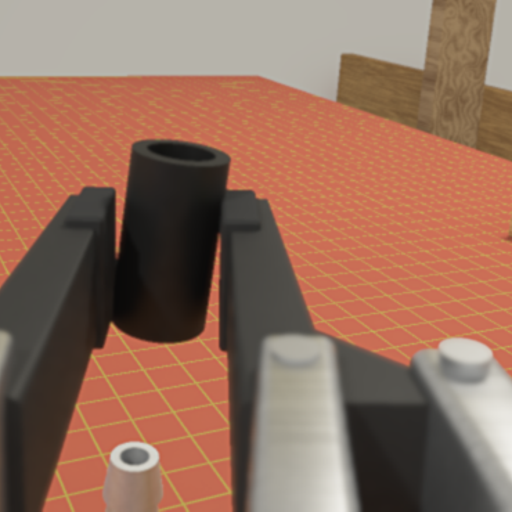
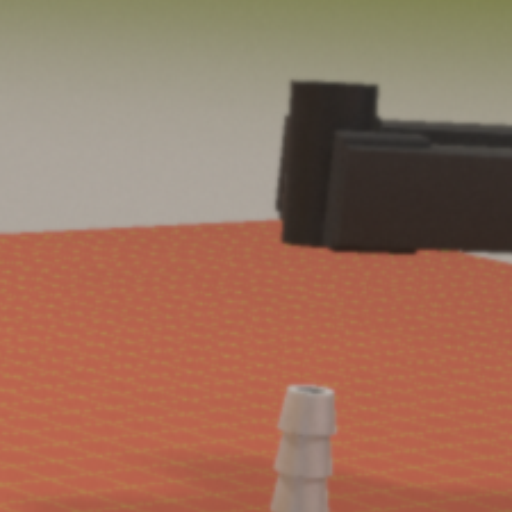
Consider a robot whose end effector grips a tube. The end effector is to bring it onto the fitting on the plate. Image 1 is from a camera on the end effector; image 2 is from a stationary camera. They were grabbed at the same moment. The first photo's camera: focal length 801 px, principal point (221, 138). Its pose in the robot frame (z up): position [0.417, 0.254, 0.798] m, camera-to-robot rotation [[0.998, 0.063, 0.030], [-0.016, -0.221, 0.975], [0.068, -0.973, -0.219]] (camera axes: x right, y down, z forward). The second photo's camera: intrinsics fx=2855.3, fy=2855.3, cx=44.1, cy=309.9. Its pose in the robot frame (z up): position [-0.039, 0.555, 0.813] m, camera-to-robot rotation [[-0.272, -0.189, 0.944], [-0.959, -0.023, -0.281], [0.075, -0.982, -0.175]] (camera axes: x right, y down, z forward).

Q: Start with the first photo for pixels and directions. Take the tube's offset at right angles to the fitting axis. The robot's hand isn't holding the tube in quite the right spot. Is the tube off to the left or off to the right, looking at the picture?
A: It's off to the right.
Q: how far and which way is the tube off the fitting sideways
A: 3 mm right
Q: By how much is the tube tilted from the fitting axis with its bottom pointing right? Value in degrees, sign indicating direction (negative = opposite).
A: -4.5
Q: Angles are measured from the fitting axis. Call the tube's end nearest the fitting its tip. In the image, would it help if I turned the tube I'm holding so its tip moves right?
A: Yes
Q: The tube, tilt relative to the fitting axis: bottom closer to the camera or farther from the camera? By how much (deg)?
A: 0.0°
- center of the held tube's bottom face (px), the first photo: (157, 321)
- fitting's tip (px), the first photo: (134, 456)
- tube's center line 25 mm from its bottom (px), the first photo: (178, 170)
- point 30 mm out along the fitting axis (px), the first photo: (143, 287)
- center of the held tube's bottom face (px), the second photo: (324, 245)
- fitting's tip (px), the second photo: (310, 390)
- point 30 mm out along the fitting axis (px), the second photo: (326, 218)
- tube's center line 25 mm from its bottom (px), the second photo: (333, 99)
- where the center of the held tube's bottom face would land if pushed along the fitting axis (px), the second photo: (311, 386)
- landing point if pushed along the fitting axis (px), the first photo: (150, 461)
